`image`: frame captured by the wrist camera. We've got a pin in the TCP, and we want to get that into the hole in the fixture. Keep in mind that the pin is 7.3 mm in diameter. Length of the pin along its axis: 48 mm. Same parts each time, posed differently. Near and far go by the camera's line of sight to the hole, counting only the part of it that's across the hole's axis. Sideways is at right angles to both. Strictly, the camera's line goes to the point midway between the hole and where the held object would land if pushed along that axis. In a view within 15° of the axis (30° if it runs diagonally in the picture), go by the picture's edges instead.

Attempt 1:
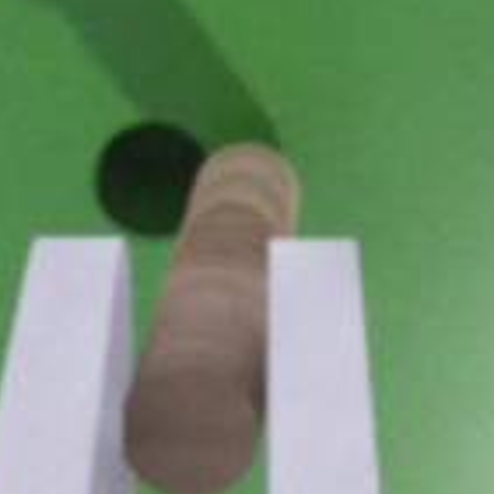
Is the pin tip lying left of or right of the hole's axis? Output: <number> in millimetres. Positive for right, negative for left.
7
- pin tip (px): (247, 194)
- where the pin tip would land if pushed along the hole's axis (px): (248, 178)
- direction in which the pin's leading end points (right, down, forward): [0.06, -0.34, 0.94]

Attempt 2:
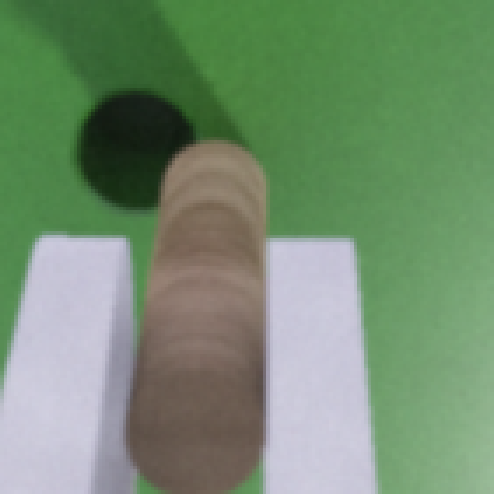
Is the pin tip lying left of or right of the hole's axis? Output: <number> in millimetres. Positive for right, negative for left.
5
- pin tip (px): (215, 191)
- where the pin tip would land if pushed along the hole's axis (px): (215, 188)
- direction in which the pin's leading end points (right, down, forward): [0.01, -0.34, 0.94]

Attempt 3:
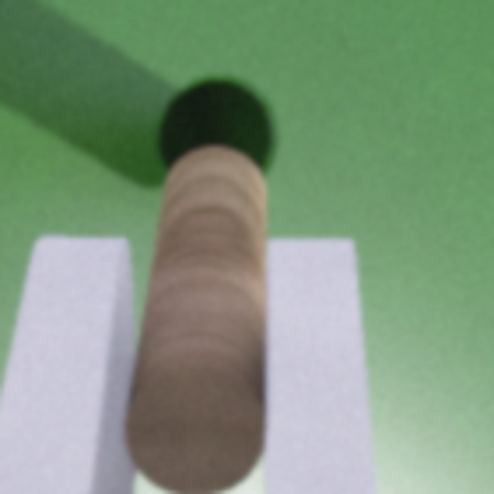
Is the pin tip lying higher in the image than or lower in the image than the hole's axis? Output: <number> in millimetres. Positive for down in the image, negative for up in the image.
4
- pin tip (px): (215, 198)
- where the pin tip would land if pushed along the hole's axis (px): (188, 181)
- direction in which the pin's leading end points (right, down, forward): [0.01, -0.33, 0.94]

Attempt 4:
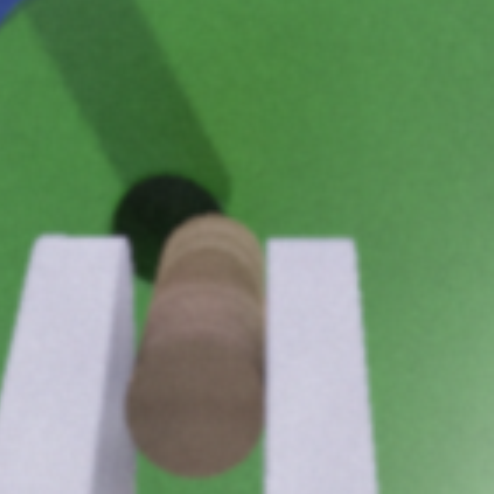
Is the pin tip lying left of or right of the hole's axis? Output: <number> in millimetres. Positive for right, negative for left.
4
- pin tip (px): (213, 266)
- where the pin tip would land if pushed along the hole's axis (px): (215, 240)
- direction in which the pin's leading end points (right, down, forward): [0.00, -0.20, 0.98]

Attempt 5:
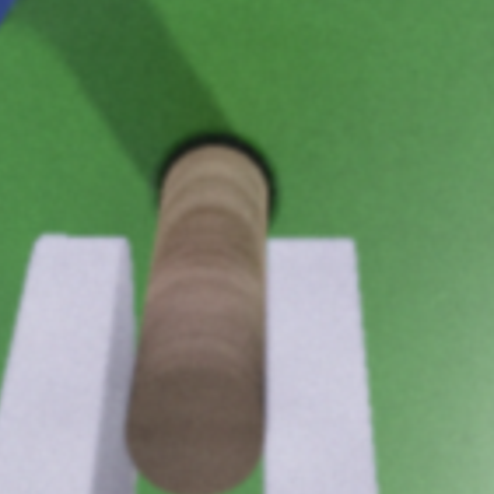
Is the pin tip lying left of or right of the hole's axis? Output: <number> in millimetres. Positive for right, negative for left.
0
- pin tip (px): (215, 198)
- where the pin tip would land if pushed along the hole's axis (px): (215, 193)
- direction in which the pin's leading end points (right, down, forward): [0.01, -0.33, 0.94]

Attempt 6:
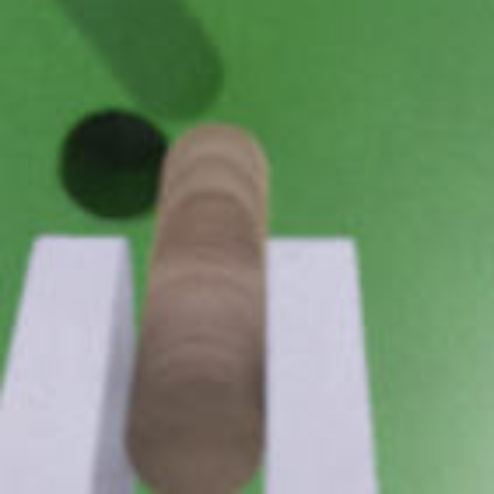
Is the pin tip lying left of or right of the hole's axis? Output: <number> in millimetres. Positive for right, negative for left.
8
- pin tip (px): (216, 173)
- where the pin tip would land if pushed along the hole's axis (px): (219, 141)
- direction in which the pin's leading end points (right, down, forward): [0.01, -0.37, 0.93]
